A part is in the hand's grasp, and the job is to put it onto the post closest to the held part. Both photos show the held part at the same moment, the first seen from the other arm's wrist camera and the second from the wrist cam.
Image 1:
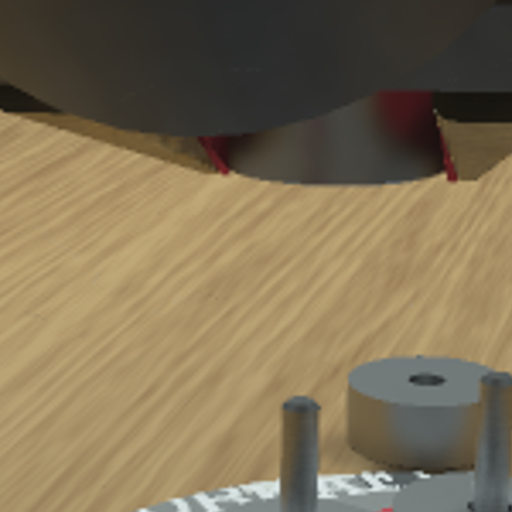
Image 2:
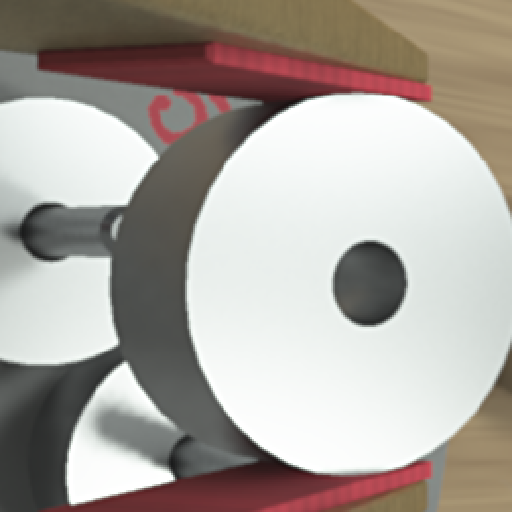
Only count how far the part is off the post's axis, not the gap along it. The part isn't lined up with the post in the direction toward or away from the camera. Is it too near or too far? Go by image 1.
Too near
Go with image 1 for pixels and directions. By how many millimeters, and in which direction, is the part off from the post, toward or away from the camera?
2 mm toward the camera
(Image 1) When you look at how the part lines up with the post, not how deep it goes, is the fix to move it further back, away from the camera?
Yes
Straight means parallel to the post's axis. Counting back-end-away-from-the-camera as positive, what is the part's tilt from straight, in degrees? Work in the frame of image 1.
2 degrees
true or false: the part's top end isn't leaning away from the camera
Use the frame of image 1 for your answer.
false
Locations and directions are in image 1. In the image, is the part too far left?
No
